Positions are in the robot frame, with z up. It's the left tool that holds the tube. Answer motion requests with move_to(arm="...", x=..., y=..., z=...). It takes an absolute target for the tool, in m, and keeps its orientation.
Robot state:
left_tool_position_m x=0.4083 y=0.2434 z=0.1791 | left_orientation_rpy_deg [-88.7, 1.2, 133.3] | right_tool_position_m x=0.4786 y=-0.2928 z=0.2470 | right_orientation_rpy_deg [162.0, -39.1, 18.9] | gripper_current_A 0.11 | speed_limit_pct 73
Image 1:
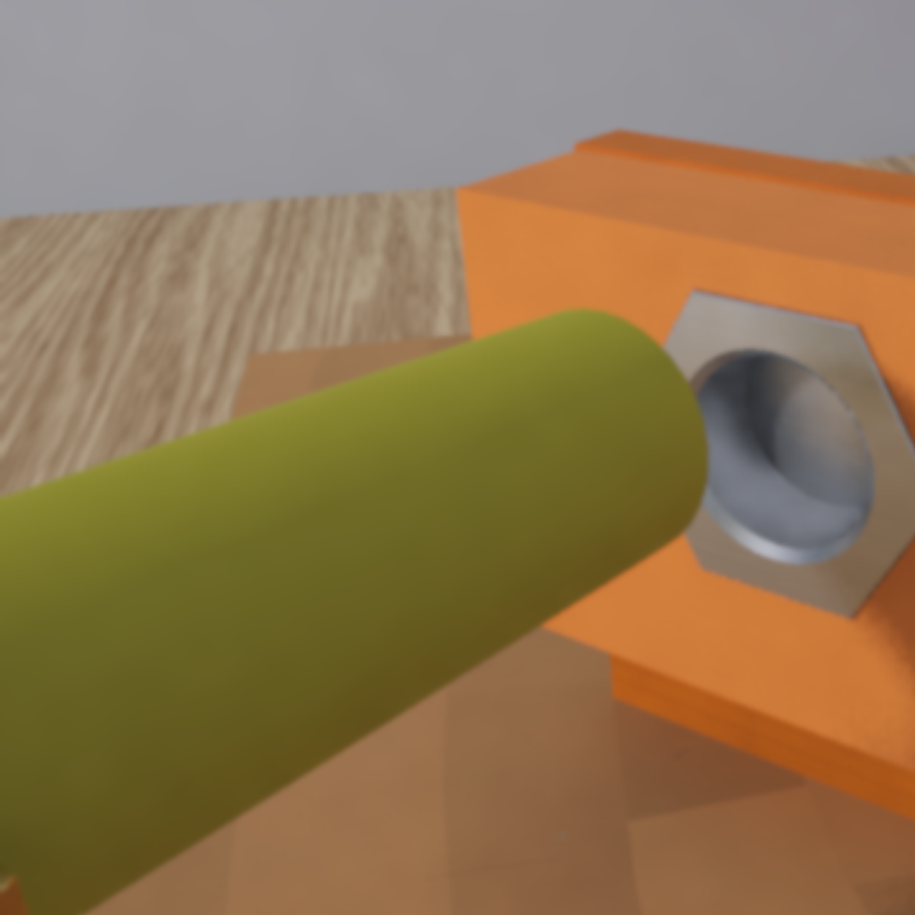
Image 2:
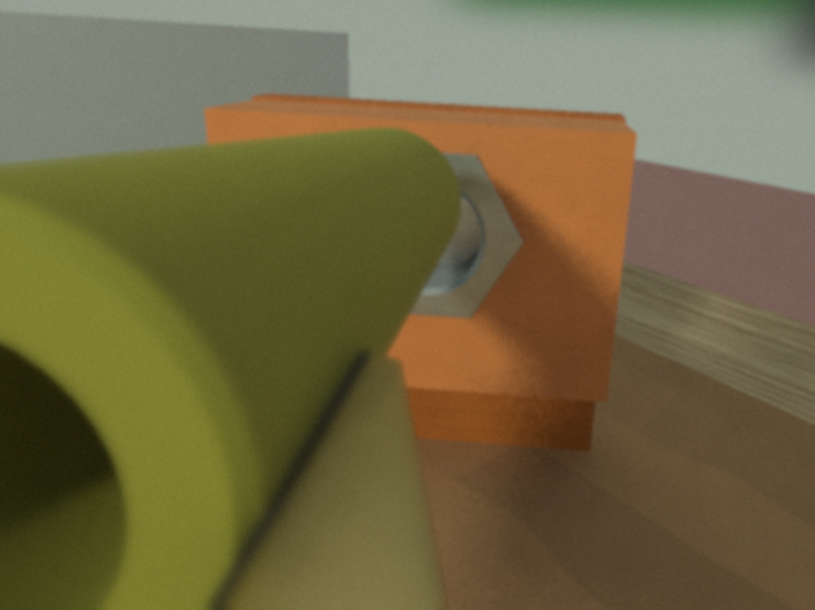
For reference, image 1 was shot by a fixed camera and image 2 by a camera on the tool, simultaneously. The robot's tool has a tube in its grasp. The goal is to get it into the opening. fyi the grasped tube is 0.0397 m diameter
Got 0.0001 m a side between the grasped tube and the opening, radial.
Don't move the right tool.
move_to(arm="right", x=0.4786, y=-0.2928, z=0.2470)

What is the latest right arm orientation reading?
[162.0, -39.1, 18.9]
